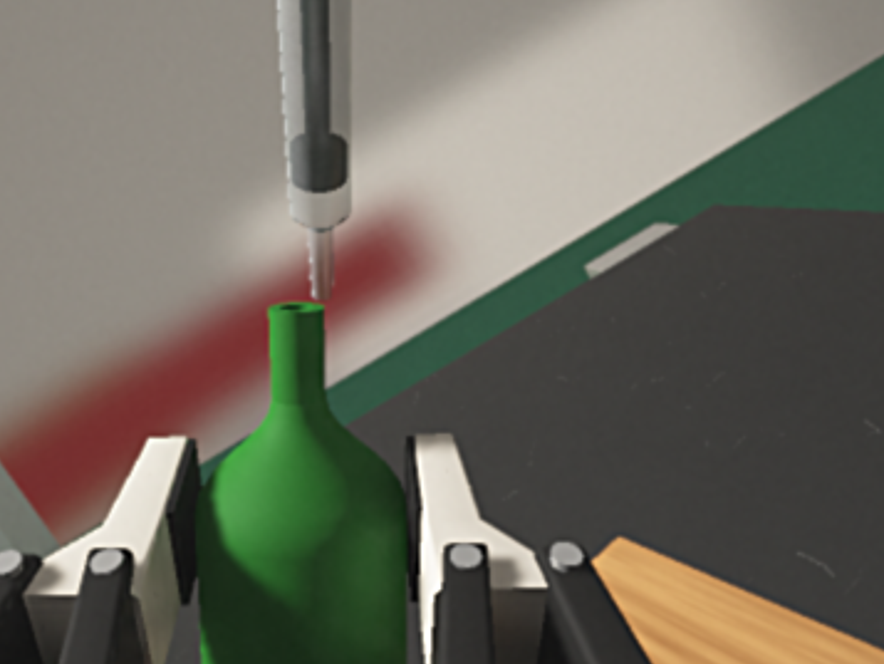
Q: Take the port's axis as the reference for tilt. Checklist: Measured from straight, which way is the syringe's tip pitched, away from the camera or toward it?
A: The tip is pitched 31° away from the camera.

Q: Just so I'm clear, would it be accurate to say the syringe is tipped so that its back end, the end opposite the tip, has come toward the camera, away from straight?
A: Yes

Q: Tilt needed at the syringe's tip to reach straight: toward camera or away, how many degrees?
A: Toward, 31°

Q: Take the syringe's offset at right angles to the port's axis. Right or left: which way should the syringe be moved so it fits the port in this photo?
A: left
